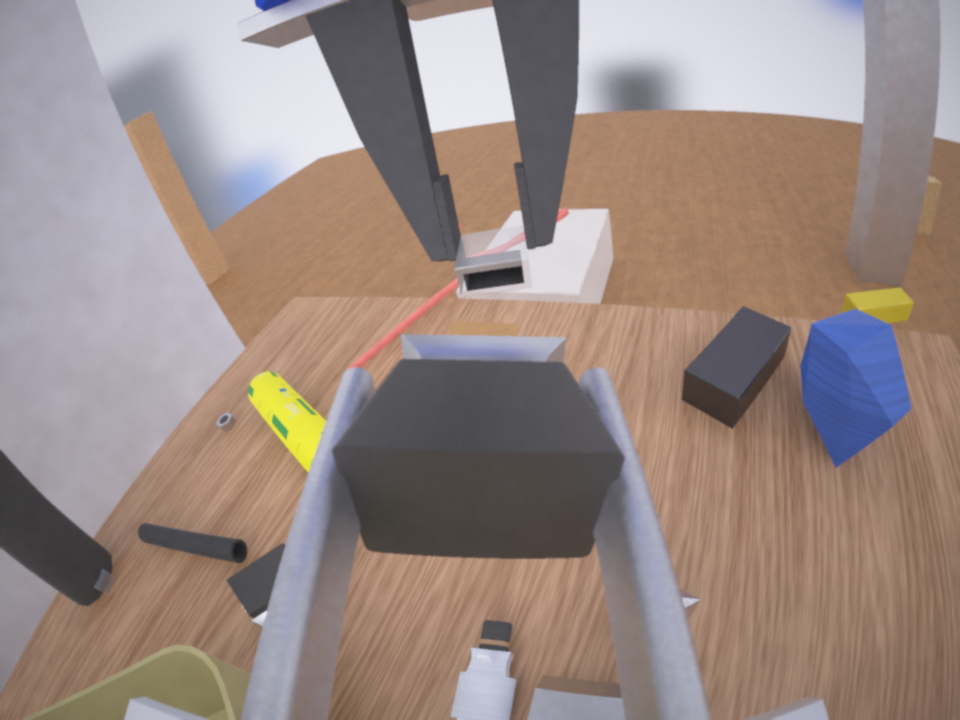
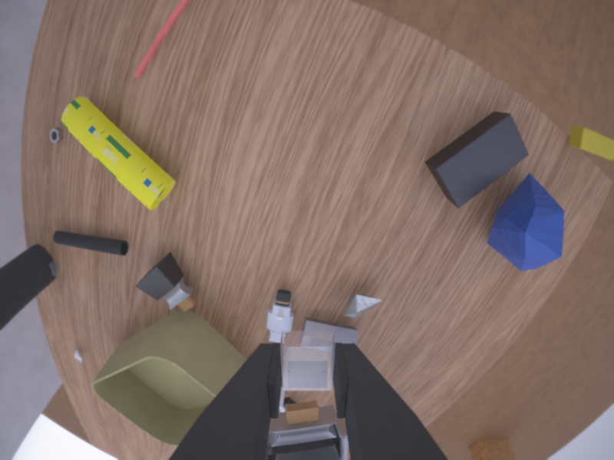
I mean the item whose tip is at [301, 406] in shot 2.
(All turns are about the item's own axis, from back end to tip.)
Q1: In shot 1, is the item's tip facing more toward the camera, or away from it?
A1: away
